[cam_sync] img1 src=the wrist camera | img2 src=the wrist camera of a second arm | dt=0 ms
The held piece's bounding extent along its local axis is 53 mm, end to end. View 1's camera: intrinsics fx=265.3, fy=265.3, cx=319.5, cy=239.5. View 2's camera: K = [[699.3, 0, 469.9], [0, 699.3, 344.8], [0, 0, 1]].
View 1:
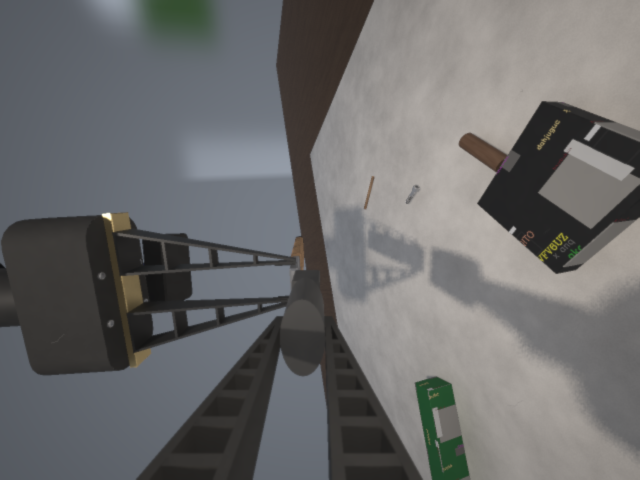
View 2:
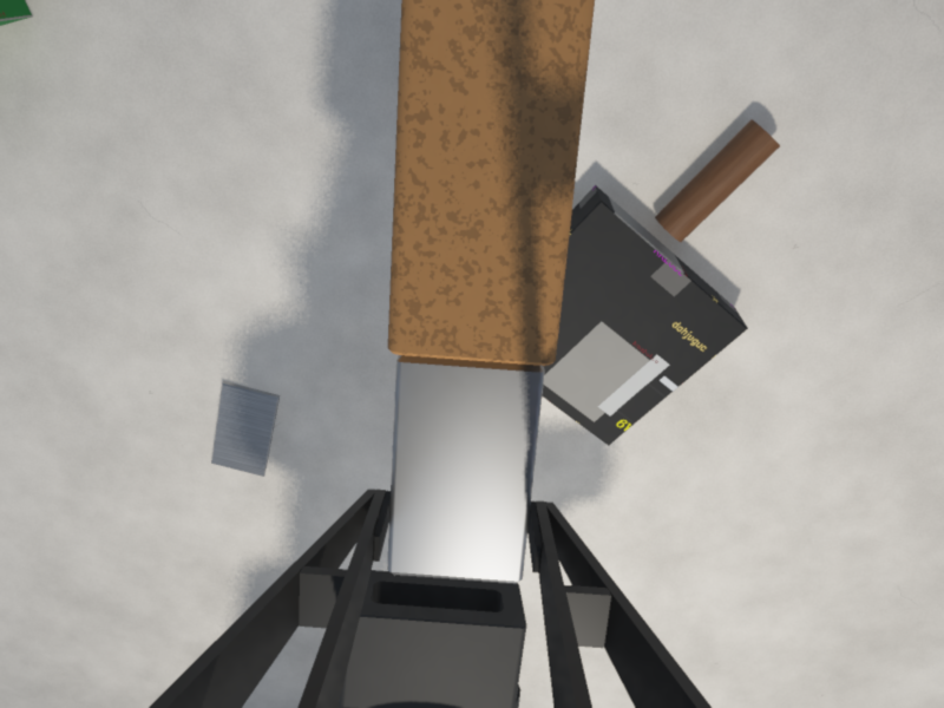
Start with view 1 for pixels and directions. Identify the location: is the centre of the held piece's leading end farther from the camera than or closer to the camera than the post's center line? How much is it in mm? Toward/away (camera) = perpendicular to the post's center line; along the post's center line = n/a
2.0 mm farther
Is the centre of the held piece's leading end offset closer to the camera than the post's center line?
No
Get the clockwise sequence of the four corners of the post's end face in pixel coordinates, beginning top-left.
(290, 270), (296, 270), (298, 301), (292, 301)
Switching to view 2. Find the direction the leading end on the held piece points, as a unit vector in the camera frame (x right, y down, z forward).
[0.11, -0.97, -0.23]
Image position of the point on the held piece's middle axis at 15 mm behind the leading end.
(430, 659)
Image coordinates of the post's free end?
(454, 573)
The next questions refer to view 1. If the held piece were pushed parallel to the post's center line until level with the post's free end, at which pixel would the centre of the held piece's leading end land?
(307, 289)
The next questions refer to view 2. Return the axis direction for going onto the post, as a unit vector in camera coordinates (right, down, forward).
[0.07, -0.96, -0.28]
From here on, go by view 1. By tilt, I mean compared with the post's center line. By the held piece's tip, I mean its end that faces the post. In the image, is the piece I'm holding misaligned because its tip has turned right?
Yes
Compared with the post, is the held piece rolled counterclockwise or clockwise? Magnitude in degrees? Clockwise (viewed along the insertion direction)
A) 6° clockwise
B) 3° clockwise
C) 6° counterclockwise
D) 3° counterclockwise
B
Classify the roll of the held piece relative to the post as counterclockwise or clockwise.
Clockwise
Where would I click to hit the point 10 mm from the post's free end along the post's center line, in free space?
(294, 290)
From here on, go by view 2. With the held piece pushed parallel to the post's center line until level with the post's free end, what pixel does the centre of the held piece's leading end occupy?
(441, 546)
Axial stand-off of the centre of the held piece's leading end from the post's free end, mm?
11.7 mm
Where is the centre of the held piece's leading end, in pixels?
(437, 596)
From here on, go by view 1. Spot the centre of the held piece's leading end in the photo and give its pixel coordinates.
(307, 295)
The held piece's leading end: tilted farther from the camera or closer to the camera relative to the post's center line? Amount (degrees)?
2° closer
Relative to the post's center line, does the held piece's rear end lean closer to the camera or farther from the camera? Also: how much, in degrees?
2° farther
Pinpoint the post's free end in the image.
(294, 286)
